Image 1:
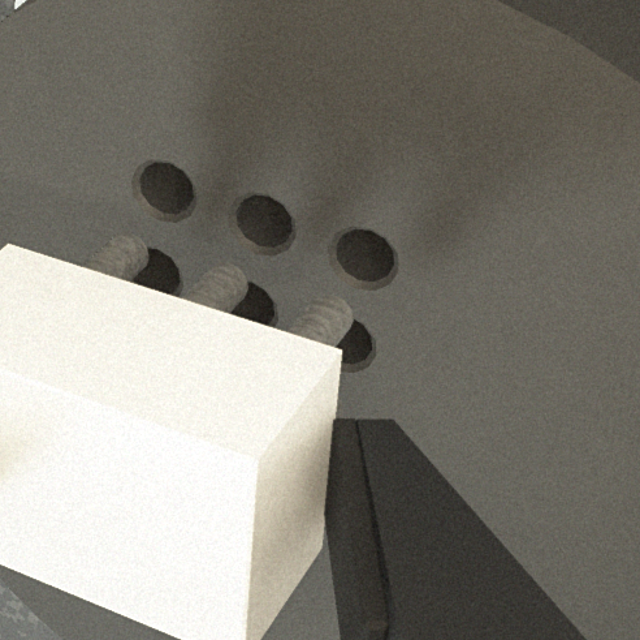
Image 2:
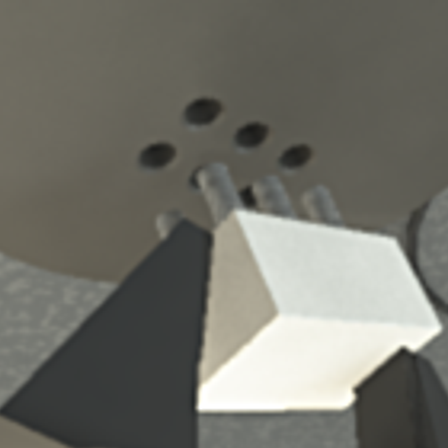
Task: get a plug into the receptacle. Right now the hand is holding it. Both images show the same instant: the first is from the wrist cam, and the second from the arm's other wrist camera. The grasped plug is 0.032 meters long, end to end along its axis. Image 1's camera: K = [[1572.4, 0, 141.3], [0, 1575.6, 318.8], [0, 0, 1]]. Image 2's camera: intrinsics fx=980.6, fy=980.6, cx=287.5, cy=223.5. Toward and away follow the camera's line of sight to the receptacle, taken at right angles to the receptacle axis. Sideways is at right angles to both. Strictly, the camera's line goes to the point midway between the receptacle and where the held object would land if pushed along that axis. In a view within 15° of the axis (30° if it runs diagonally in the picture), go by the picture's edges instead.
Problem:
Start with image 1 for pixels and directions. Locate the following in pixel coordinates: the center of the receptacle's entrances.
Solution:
[253, 267]
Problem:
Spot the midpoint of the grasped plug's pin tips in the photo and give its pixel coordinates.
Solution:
[225, 327]
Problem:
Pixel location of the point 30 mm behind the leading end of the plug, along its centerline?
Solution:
[84, 486]
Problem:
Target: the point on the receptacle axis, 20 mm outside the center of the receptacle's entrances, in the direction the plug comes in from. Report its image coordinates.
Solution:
[187, 364]
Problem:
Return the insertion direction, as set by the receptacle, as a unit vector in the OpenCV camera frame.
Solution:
[0.40, -0.53, 0.75]
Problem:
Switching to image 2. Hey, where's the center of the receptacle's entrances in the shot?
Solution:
[230, 159]
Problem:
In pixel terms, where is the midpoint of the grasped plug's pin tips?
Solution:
[244, 206]
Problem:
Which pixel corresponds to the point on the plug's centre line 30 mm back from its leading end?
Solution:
[310, 355]
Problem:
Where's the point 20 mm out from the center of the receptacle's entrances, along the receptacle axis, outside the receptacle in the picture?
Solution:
[262, 245]
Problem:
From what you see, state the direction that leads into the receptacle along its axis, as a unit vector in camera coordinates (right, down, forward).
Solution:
[-0.30, -0.76, 0.57]
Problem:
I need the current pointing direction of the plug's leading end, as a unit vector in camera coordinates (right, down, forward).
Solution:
[-0.37, -0.78, 0.50]
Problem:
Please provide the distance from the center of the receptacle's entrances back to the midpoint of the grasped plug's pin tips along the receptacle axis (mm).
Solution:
12 mm
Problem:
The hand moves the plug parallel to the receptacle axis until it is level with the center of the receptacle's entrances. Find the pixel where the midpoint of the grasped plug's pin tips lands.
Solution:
[225, 156]
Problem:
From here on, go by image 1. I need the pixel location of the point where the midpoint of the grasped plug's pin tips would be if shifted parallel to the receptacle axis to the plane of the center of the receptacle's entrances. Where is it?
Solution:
[263, 272]
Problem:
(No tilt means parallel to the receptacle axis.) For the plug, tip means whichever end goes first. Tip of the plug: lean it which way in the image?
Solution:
Left
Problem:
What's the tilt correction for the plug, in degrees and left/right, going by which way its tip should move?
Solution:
5° left
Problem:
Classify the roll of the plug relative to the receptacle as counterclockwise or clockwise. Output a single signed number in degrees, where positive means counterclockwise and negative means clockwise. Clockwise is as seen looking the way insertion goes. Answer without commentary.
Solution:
7
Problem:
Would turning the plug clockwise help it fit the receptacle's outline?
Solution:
Yes.
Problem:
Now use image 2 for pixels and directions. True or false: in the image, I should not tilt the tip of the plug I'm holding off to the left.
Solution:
True
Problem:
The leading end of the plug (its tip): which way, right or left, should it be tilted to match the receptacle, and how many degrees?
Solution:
Right, 3°
